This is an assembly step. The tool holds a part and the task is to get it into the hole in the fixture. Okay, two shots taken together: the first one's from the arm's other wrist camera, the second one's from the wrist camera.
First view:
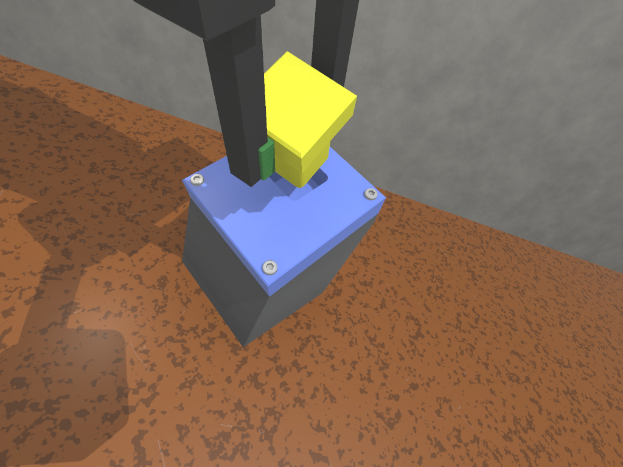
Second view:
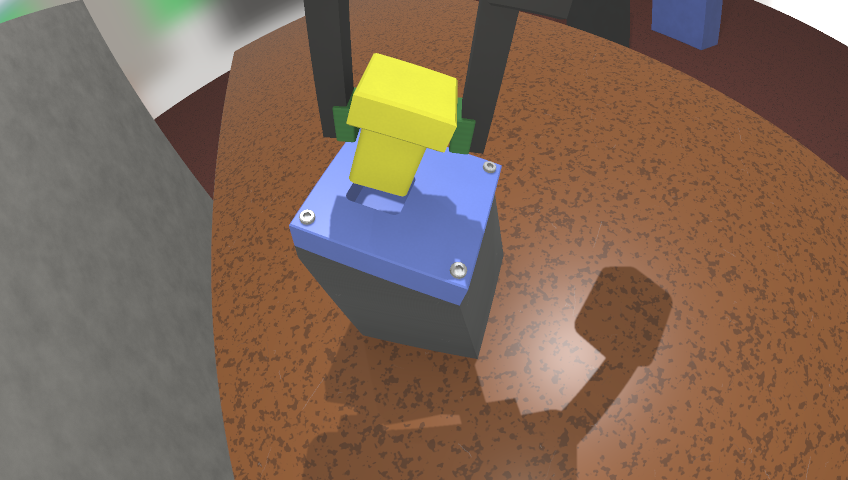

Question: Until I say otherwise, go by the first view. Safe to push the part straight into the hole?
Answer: Not yet. Swing the part's back end 2.2° right and 11.2° away from the camera, pivoting on its tip. Roll it 12.5° clockwise, as seen from its back end. Move the part 1 mm right and 1 mm towards the camera. Then push it straight in.
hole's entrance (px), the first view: [297, 174]
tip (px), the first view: [296, 158]
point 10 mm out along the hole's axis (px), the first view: [297, 161]
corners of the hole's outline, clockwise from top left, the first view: [263, 171], [300, 149], [330, 178], [293, 202]
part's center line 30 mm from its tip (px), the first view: [294, 117]
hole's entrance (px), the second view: [381, 186]
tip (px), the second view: [381, 169]
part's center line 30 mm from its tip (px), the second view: [403, 106]
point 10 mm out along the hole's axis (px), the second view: [382, 170]
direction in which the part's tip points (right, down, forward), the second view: [-0.32, 0.58, 0.75]
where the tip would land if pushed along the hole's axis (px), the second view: [380, 188]
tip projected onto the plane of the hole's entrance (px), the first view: [296, 173]

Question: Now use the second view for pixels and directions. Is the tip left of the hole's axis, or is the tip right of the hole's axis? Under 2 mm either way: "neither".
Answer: neither
